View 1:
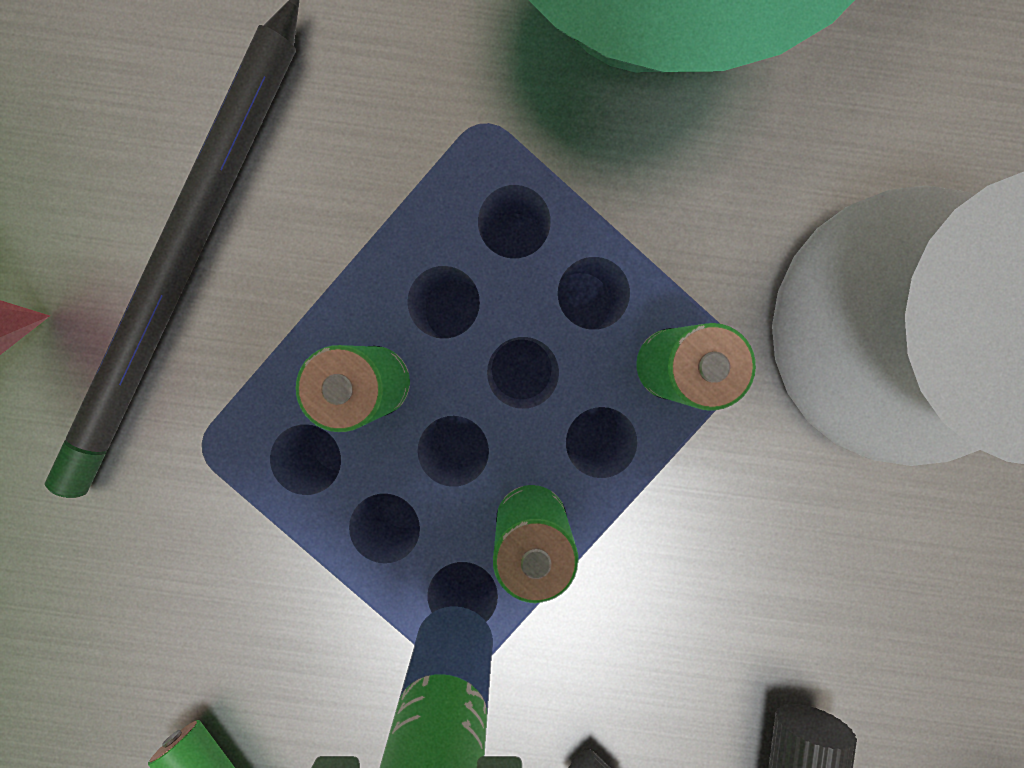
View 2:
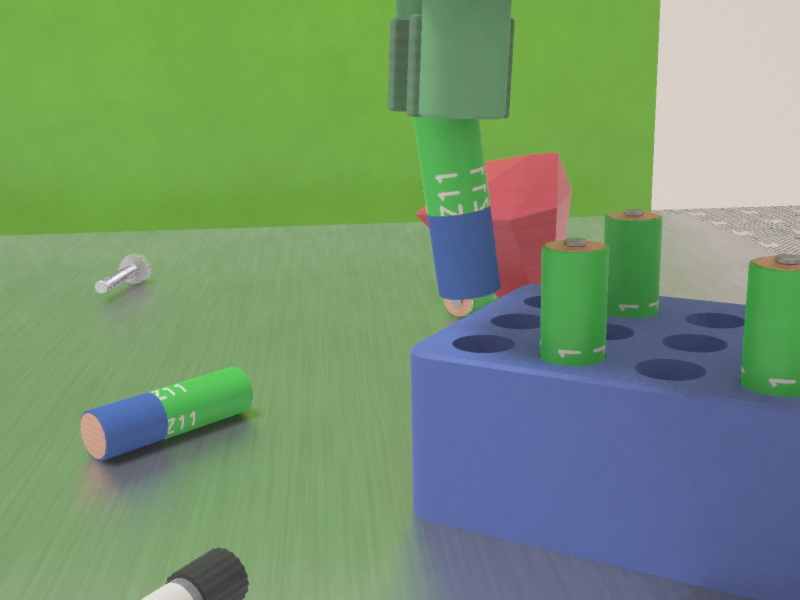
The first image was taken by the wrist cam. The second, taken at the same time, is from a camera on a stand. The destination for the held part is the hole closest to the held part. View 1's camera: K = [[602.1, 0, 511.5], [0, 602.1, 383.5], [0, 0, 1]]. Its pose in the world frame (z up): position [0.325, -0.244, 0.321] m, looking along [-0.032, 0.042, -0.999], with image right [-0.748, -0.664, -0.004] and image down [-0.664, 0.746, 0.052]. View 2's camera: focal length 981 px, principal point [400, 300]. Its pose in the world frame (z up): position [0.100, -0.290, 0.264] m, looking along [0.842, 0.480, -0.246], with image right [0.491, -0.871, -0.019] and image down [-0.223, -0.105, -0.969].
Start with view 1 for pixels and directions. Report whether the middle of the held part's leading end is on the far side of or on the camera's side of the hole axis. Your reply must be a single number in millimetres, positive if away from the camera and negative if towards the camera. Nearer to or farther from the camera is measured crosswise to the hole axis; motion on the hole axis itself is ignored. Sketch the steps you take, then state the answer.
View 1: tip at [455, 640], hole at [462, 596]
View 2: tip at [470, 291], hole at [483, 343]
Let g be the gap along the axis, d the offset away from view 1's camera, and s the offset to the right in view 1
s ≈ 0.3 mm
In view 1 it looks 7.8 mm out along the axis: 0.39 g + 0.92 d = 7.8
In view 2 it looks 11.8 mm out along the axis: 0.96 g - 0.03 d - 0.29 s = 11.8
Solving: g = 12.5 mm, d = 3.2 mm
=> 3.2
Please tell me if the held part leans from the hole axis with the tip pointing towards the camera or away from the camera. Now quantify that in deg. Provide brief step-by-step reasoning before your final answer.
If it were straight, the held part would be seen about 27° from end-on
It's seen about 34° from end-on
Its back end leans 34 - 27 = 7° away from the camera, so its tip points towards the camera
=> Towards, 7 degrees
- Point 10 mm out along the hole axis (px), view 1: [458, 617]
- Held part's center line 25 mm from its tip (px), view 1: [436, 742]
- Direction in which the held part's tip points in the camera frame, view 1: [0.01, -0.19, 0.98]
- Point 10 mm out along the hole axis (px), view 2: [483, 301]
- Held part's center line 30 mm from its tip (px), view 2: [452, 161]
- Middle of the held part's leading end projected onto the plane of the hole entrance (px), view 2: [470, 344]
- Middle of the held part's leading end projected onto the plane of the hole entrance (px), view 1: [461, 611]
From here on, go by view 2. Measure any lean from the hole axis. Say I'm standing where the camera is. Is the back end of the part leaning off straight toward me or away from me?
Toward
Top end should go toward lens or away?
away
